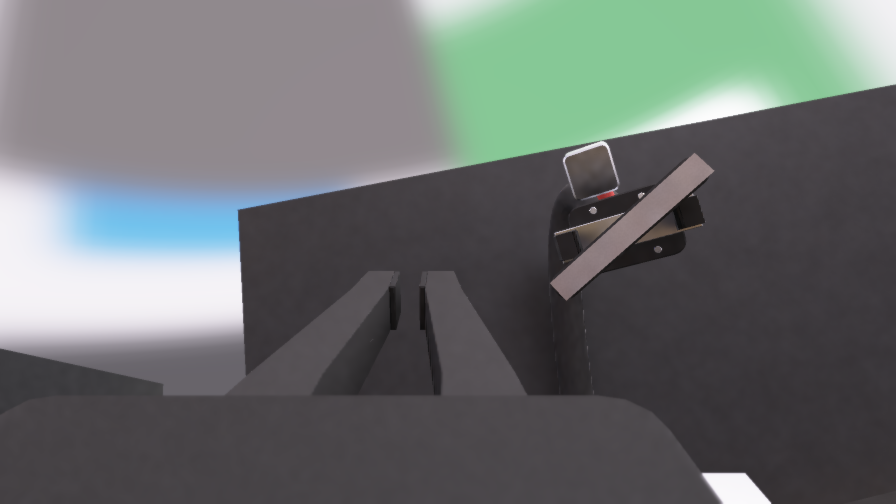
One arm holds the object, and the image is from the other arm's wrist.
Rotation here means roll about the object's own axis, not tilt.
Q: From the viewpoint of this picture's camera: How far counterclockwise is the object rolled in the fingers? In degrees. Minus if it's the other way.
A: +27

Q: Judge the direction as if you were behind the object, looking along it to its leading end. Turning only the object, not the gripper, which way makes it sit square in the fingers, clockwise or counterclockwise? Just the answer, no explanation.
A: Counterclockwise

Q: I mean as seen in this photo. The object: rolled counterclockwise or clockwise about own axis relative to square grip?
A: Counterclockwise
